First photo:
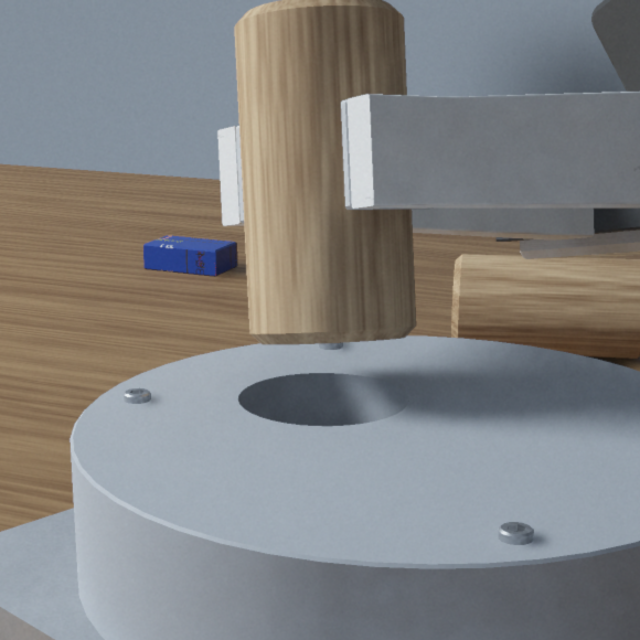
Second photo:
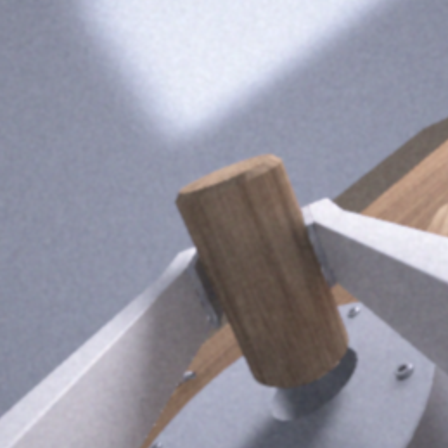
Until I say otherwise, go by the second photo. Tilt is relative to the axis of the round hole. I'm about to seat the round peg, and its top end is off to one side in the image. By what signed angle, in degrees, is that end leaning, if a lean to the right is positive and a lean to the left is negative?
11°

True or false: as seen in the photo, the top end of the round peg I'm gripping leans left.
False

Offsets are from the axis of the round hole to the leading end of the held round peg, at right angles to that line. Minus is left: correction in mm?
-1.0 mm

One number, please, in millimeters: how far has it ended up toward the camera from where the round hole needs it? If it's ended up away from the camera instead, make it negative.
+4.0 mm

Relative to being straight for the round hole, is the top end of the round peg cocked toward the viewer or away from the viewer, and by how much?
Toward the viewer, 9°
